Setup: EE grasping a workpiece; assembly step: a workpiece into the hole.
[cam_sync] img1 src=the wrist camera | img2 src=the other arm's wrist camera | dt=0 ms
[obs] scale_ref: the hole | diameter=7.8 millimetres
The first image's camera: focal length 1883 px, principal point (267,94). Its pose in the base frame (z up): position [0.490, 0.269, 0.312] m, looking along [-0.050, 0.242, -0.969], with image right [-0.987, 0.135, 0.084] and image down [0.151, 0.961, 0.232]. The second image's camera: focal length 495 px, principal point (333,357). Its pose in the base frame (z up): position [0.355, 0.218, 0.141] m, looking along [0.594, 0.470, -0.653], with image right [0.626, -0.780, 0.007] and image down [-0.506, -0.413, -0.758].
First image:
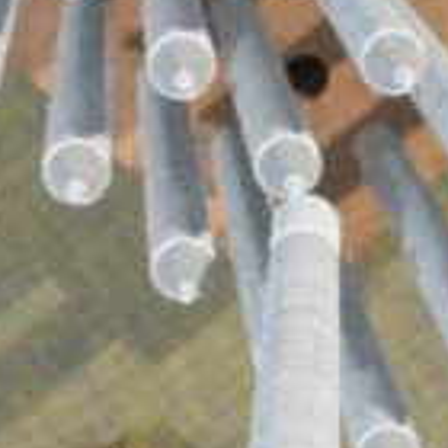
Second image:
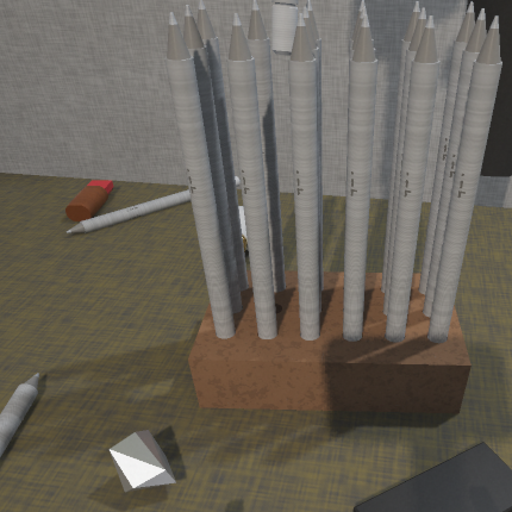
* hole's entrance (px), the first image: (305,78)
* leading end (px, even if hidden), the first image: (305,223)
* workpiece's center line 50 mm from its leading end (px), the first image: (295,416)
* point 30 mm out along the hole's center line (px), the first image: (327,125)
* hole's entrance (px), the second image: (272,308)
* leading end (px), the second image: (284,54)
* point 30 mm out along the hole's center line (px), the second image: (266,241)
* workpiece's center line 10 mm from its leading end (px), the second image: (284,12)
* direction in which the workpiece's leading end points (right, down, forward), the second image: [-0.08, 0.82, 0.57]
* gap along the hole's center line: 88.7 mm
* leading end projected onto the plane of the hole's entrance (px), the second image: (296,304)
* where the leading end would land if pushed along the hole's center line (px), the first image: (246,53)
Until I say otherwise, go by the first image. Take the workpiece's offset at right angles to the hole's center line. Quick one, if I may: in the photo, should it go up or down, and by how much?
Down, 4.1 mm
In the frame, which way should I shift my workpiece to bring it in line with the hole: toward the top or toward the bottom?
bottom
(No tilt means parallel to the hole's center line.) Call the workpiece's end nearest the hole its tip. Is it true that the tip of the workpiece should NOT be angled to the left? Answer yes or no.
no
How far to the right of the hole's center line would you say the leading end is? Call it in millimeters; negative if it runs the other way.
-9.2
